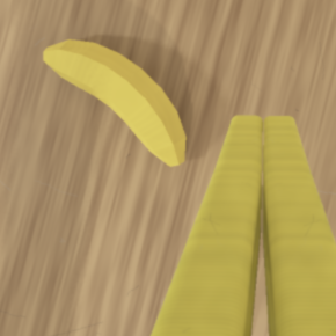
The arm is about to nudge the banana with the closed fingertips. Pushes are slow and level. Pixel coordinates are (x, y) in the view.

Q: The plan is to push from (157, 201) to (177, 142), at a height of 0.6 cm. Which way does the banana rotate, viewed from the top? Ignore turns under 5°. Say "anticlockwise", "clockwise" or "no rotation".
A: anticlockwise

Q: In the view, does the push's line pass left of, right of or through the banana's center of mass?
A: Right of it

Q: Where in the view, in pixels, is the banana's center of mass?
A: (122, 93)

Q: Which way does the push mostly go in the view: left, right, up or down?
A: up
